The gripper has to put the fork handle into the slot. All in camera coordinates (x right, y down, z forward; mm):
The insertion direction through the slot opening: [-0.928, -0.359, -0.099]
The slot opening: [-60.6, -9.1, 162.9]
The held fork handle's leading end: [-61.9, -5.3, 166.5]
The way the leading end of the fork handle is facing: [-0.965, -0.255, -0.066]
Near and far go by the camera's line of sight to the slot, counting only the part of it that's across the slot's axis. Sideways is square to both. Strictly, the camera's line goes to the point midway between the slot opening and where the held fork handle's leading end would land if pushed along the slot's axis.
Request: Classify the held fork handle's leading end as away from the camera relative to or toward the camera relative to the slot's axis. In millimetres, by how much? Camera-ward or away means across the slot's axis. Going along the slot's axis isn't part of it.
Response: away, 3.8 mm
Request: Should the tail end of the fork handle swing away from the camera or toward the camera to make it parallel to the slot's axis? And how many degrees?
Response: away, 2 deg
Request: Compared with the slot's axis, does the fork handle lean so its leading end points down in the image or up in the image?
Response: down
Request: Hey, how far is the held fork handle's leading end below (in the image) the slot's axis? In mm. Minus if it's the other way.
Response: 3.7
